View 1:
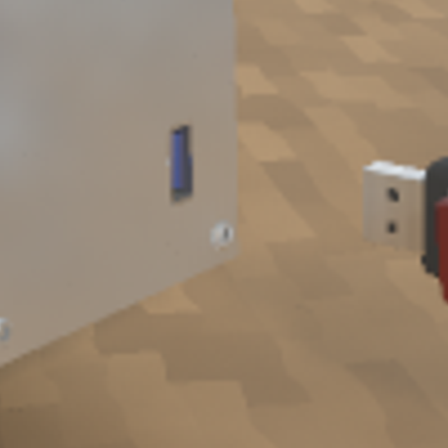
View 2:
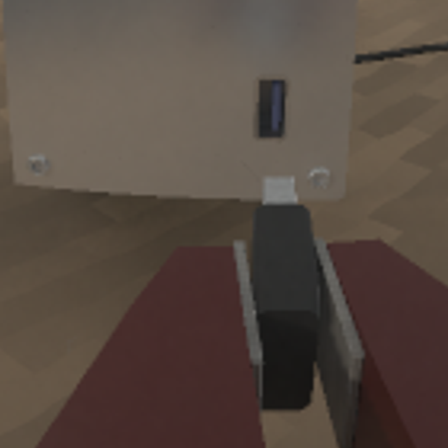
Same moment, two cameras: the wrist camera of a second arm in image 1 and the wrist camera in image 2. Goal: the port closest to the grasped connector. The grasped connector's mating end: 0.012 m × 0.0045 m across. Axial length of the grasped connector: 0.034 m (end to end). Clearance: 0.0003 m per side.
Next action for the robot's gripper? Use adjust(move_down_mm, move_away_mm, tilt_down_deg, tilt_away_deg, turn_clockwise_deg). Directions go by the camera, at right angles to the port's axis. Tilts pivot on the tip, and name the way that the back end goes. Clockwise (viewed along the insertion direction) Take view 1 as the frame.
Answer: adjust(0.1, 0.1, 0, 0, 0)
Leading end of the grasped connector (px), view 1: (369, 200)
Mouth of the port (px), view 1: (181, 163)
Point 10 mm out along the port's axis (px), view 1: (229, 172)
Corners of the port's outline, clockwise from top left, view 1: (171, 130), (190, 123), (192, 195), (173, 203)
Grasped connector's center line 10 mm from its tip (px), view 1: (424, 212)
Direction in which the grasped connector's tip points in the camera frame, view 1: [-0.77, -0.27, 0.58]
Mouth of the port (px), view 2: (271, 109)
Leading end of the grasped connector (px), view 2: (277, 210)
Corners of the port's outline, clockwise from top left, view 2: (259, 79), (286, 79), (283, 137), (257, 137)
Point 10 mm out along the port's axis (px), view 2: (273, 131)
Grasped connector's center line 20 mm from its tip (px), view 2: (281, 290)
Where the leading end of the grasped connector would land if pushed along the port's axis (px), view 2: (271, 108)
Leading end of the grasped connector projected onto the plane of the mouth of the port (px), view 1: (181, 162)
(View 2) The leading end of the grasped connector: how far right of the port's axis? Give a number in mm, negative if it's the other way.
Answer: 0.0
